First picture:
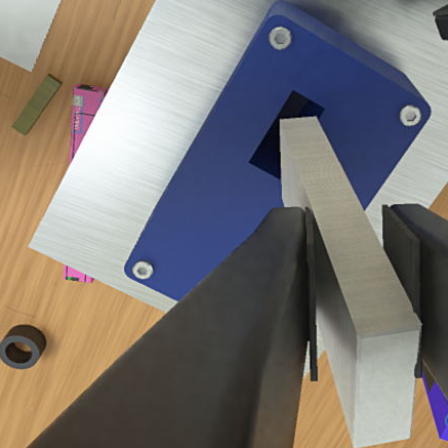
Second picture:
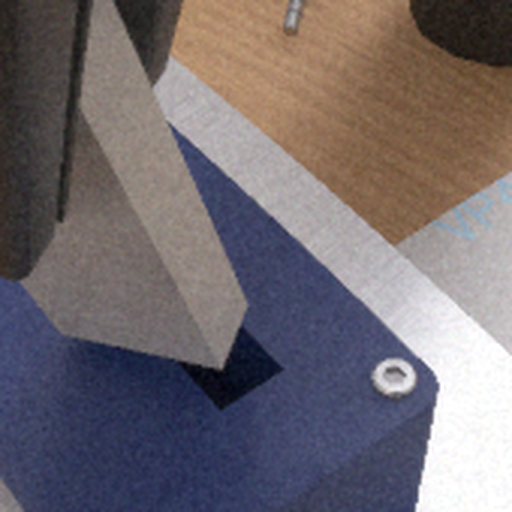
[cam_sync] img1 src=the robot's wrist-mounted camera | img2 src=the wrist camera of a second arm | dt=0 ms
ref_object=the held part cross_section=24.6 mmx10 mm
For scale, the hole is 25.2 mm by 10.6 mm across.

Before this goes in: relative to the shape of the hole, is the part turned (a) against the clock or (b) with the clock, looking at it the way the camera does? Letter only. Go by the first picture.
a
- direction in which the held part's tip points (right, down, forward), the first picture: [-0.19, -0.41, 0.89]
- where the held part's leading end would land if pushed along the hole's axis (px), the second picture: (157, 340)
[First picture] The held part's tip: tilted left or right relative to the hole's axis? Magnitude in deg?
left, 10 degrees
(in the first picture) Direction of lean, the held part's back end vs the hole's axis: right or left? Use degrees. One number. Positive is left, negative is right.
-10
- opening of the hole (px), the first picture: (286, 135)
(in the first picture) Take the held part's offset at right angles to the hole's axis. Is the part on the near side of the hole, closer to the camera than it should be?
No
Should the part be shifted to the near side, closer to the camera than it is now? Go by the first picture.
Yes
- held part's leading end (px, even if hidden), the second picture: (153, 321)
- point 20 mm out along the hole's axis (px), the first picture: (285, 162)
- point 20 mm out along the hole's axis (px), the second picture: (183, 236)
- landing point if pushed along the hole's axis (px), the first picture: (298, 151)
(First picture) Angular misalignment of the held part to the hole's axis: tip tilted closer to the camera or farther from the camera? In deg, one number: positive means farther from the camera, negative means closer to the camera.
-6
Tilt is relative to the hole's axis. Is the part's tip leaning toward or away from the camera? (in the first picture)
It's leaning toward the camera.
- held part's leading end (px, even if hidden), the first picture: (298, 157)
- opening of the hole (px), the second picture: (199, 331)
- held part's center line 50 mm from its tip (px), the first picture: (341, 270)
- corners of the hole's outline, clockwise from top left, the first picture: (292, 89), (325, 108), (279, 179), (248, 162)
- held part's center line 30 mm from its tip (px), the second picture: (73, 191)
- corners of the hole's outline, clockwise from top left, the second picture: (119, 296), (180, 260), (284, 370), (220, 411)
